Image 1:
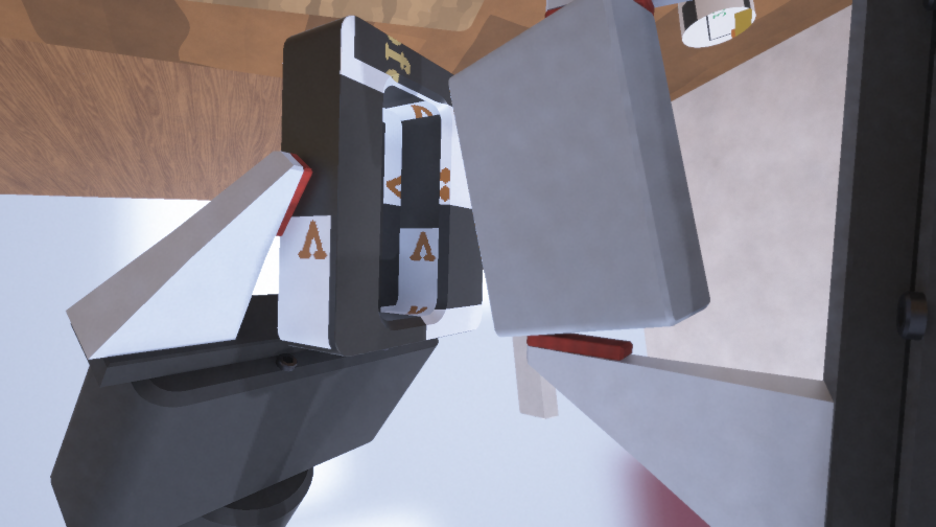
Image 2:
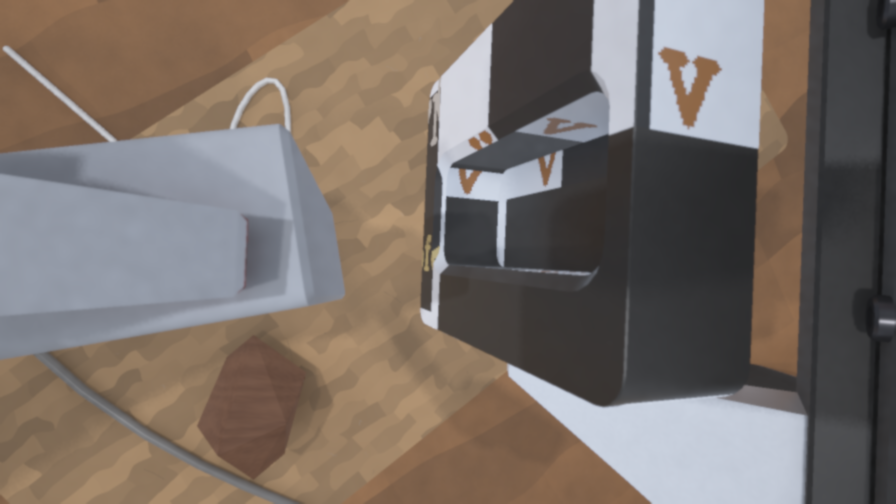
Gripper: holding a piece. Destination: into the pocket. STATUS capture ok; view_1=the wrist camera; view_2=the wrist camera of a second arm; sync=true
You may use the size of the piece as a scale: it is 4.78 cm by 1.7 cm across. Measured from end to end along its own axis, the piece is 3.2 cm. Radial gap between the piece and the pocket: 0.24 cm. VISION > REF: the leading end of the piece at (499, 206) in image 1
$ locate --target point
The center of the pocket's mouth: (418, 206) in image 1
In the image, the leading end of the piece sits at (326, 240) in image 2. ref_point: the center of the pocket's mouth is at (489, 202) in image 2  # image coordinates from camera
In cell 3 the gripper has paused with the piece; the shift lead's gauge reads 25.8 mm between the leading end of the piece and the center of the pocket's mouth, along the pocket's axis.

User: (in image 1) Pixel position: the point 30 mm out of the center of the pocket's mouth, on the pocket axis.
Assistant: (536, 201)
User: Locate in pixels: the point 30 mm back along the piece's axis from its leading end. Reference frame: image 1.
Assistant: (651, 158)
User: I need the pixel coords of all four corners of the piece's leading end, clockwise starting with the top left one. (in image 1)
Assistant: (447, 81), (502, 94), (544, 318), (495, 334)
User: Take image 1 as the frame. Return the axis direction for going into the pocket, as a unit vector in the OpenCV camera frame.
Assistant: [-0.84, -0.03, 0.54]
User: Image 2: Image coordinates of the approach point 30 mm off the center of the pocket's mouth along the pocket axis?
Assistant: (297, 183)
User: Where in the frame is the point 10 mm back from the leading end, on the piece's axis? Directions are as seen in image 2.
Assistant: (252, 251)
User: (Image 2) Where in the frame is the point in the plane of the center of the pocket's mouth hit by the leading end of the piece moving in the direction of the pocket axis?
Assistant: (491, 249)
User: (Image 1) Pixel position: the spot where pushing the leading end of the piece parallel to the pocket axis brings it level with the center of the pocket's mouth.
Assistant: (396, 210)
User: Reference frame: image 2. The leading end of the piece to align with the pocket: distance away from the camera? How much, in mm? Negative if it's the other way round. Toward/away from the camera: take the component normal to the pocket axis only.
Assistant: 2.3
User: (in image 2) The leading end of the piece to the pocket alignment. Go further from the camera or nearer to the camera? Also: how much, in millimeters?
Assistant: further, 2.3 mm
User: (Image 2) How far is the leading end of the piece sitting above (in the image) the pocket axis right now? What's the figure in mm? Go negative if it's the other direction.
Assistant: -7.6
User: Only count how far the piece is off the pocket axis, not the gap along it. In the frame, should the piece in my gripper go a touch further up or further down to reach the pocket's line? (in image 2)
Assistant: up
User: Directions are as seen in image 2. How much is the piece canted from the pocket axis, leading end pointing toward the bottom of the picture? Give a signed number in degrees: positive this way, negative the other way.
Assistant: -13
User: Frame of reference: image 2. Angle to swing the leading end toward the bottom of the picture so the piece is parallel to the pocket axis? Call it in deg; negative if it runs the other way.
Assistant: 13
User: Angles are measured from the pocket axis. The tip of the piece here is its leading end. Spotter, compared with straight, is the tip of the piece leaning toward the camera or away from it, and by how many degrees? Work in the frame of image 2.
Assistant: Toward the camera, 10°
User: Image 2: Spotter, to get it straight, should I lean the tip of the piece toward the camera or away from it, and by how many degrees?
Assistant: Away from the camera, 10°
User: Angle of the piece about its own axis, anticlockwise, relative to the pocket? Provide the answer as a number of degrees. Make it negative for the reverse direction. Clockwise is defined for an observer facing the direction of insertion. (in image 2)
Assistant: 6
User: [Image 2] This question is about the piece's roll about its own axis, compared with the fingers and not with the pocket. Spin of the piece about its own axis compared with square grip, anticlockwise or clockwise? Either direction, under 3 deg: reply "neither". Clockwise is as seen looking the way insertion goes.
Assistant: anticlockwise
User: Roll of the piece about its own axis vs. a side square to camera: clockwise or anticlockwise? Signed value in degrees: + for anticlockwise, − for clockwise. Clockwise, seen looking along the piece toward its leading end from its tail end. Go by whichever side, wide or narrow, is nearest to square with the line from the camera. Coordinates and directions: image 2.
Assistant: 7
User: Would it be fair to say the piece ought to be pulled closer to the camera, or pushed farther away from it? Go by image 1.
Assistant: pushed
